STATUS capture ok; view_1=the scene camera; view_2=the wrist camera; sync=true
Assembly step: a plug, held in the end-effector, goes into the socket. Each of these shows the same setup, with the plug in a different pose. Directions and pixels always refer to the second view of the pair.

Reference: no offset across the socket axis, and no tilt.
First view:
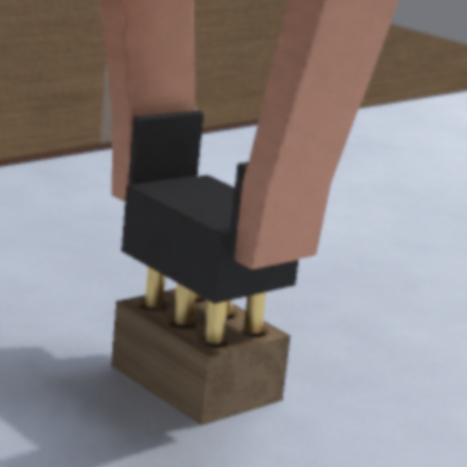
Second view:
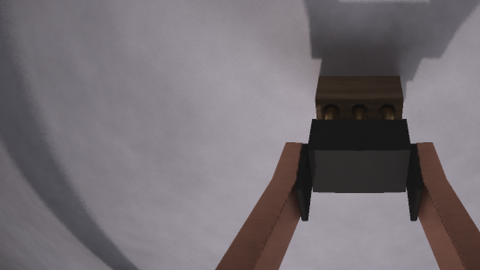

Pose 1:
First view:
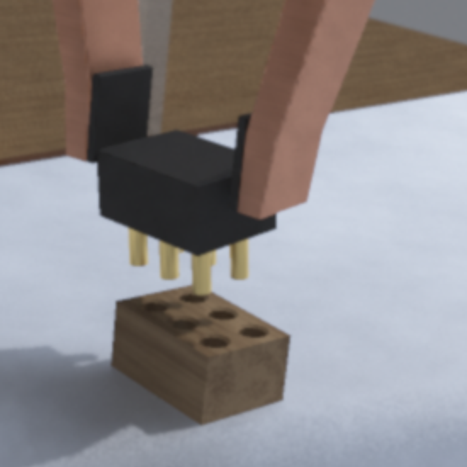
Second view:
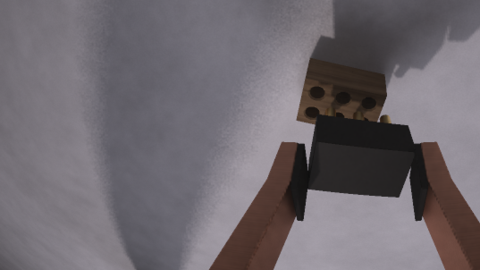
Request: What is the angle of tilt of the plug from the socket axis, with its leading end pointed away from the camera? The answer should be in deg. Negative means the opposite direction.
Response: +6

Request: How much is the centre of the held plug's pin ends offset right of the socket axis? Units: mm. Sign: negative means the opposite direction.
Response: +7.2

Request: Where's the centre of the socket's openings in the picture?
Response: (340, 109)
